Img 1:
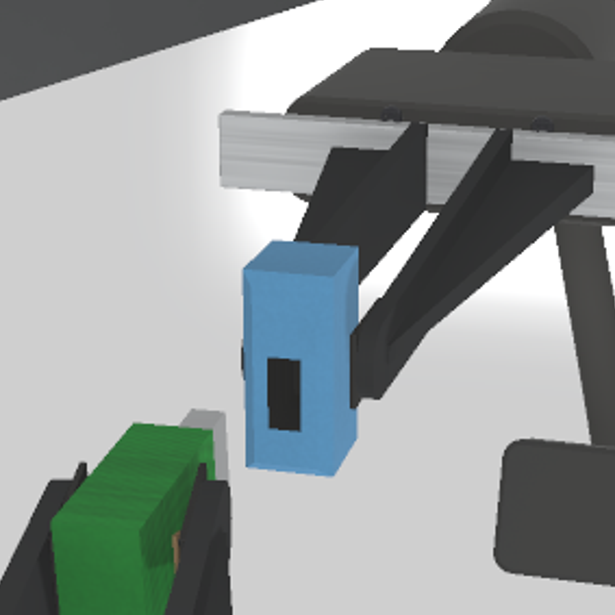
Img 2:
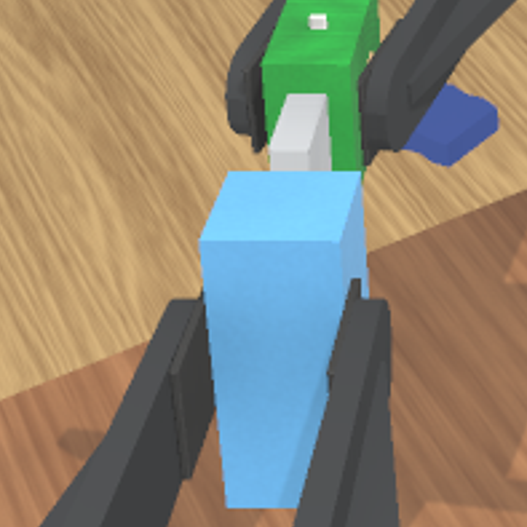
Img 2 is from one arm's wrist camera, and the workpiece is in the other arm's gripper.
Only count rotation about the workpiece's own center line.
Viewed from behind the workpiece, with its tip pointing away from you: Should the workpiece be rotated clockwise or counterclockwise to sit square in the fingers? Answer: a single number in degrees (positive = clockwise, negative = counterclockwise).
1
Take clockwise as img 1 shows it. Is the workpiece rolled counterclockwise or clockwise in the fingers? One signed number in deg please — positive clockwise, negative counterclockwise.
-1
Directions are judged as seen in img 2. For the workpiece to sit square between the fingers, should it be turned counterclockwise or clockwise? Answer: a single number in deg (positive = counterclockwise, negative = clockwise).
1
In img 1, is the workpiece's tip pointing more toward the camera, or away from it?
away
